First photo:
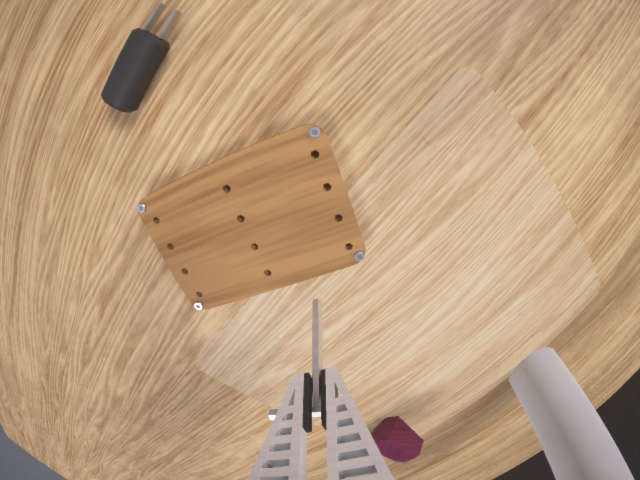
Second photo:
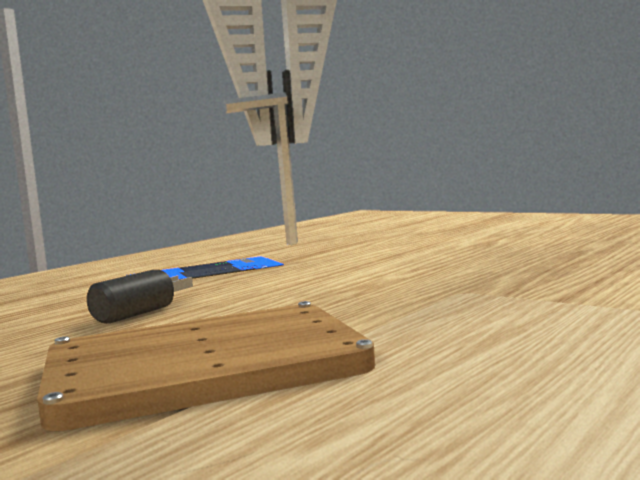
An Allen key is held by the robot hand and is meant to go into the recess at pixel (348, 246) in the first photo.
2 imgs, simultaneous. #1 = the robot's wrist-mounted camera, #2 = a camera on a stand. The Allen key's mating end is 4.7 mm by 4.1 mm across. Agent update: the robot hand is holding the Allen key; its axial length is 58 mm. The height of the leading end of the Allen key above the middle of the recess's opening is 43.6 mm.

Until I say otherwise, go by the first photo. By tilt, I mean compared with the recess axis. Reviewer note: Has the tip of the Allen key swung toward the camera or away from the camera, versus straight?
The tip has swung 14° toward the camera.
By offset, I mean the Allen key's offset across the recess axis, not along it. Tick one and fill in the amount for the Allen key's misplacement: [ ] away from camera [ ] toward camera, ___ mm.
Away from camera, 5.4 mm
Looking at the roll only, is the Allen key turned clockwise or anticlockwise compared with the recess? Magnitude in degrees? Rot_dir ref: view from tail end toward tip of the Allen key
Hard to tell from this view: somewhere between 14 deg clockwise and 19 deg anticlockwise. A closer look or another angle would help.
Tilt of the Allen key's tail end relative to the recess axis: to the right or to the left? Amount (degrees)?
left, 1 deg
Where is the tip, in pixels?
x=317, y=300
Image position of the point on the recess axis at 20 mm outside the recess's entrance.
x=352, y=263
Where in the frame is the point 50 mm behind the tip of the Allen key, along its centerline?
x=317, y=397
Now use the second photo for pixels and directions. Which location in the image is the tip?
x=292, y=243
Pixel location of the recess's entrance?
x=347, y=342
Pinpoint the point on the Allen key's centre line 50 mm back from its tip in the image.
x=280, y=115
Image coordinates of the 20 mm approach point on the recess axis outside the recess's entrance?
x=344, y=295
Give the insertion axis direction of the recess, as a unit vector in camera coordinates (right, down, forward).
[0.07, 0.99, 0.14]
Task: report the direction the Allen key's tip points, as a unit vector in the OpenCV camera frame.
[0.07, 0.92, 0.38]
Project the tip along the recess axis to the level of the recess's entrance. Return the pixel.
x=300, y=351
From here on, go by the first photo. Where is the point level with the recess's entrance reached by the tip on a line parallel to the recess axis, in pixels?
x=316, y=258
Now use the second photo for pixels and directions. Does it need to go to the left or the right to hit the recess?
right
